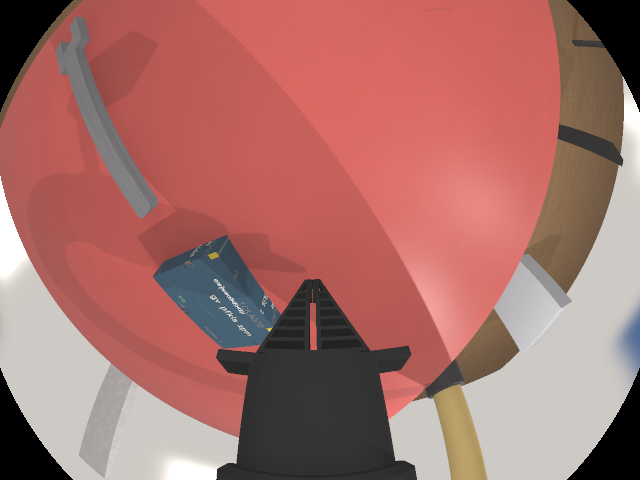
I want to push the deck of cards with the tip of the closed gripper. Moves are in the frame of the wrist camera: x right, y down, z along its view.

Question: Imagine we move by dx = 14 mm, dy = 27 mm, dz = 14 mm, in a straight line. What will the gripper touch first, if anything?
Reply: Nothing
